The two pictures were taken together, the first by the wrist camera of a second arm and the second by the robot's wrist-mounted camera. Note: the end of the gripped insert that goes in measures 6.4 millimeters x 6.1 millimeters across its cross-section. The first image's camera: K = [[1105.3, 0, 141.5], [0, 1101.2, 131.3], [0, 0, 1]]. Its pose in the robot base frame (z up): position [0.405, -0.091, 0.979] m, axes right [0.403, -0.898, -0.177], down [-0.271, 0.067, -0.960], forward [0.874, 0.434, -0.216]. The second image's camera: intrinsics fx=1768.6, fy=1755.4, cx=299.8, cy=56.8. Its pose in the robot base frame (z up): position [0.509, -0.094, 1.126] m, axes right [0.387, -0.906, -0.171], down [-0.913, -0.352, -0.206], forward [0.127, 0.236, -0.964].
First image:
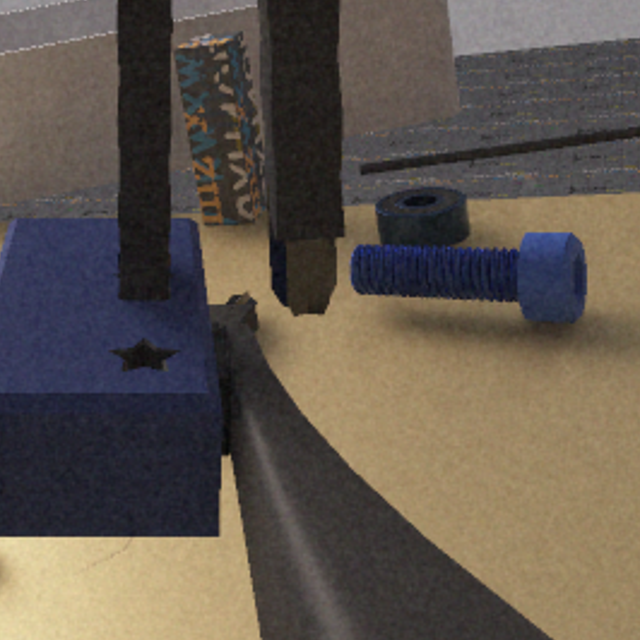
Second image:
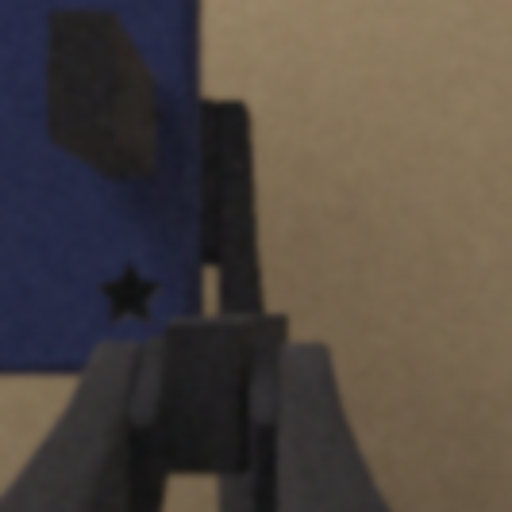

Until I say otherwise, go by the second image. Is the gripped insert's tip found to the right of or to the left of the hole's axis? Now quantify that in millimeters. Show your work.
Tip at (267,369), hole at (130,295)
Gap along the axis ≈ 9.8 mm
Pushed straight in, it lands at (268,366)
Its miss has a component of 138.5 px to the right
Scale that way ≈ 8.81 px/mm
Offset = 138.5 / 8.81 = 15.7 mm
=> Right, 15.7 mm

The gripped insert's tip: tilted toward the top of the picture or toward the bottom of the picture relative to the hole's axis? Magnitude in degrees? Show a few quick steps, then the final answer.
Tip at (267,369)
50 mm back along its center line: (214,393)
If it were straight, that would be at (259,396)
The difference has a component of 2.6 px toward the top of the picture
At about 12.65 px/mm, that's 2.6 / 12.65 = 0.2 mm
Its rear end leans asin(0.2 / 50) = 0° that way
=> 0°

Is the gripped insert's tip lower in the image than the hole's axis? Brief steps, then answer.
Tip at (267,369), hole at (130,295)
Gap along the axis ≈ 9.8 mm
Pushed straight in, it lands at (268,366)
Its miss has a component of 70.4 px toward the bottom of the picture
Scale that way ≈ 8.85 px/mm
Offset = 70.4 / 8.85 = 8.0 mm
=> Yes

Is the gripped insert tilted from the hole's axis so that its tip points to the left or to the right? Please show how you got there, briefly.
Tip at (267,369)
50 mm back along its center line: (214,393)
If it were straight, that would be at (259,396)
The difference has a component of 45.6 px to the left
At about 12.54 px/mm, that's 45.6 / 12.54 = 3.6 mm
Its rear end leans asin(3.6 / 50) = 4° that way, so its tip points to the right
=> Right

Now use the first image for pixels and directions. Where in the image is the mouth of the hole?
(144,356)

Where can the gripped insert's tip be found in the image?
(305,307)

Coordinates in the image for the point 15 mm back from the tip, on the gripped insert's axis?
(301,161)

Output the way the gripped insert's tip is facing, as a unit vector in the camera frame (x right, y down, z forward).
[0.07, 0.95, 0.29]

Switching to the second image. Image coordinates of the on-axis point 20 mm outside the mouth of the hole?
(112,295)

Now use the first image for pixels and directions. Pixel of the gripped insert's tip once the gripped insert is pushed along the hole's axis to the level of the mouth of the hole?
(301,396)
